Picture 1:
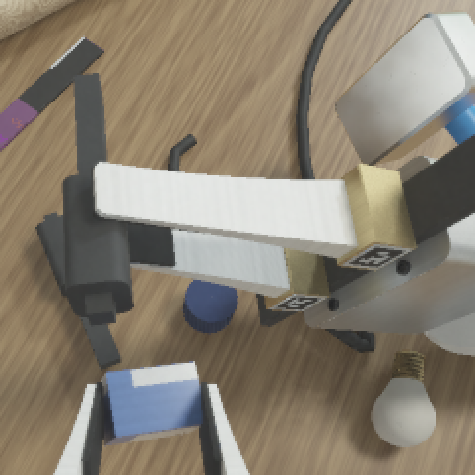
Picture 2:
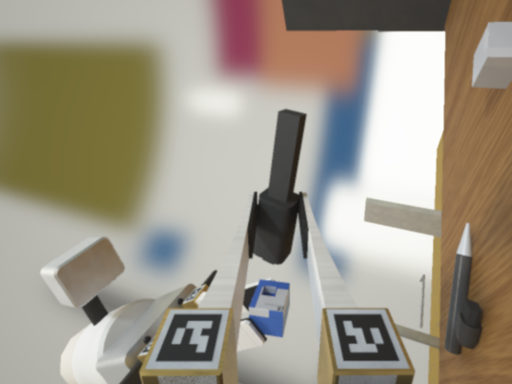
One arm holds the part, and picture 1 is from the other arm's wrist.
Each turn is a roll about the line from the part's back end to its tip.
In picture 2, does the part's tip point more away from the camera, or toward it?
Away
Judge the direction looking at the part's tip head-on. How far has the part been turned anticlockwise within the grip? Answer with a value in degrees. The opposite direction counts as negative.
+27.4
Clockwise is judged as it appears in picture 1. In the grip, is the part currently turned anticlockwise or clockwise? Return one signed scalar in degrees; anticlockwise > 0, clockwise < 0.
+27.4
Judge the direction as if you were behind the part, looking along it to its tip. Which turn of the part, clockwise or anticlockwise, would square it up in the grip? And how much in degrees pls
27.4 degrees anticlockwise
